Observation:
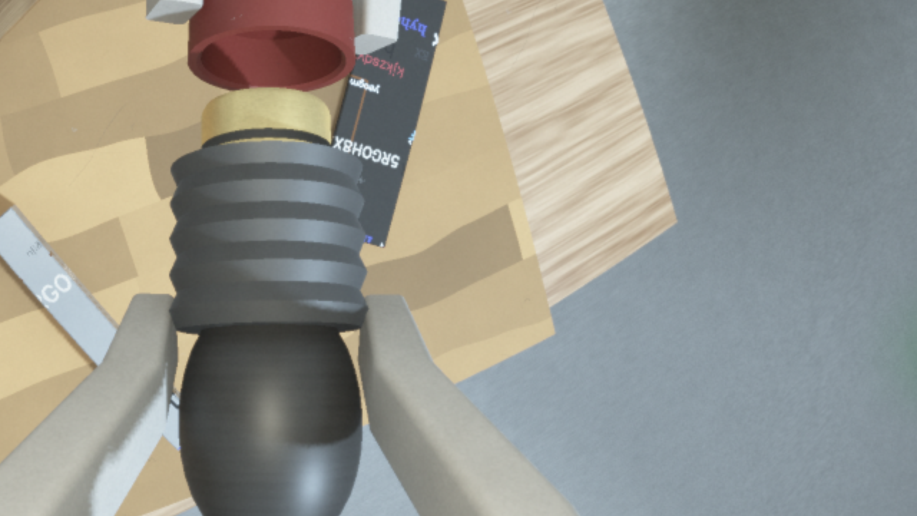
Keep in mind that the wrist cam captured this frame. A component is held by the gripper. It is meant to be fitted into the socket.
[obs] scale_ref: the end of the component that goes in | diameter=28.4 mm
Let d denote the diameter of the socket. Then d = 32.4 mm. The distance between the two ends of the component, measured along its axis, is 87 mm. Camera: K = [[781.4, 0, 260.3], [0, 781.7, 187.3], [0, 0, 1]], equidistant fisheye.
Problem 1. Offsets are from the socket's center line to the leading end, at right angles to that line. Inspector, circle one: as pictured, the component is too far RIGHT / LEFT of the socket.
Left
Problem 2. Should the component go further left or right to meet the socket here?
right
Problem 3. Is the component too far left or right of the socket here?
left
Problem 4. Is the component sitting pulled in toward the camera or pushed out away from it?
Pulled in toward the camera, 1.6 mm.
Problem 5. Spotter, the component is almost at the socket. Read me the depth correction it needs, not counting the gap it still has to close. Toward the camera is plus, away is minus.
-1.6 mm
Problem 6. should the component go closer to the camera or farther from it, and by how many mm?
farther from the camera, 1.6 mm
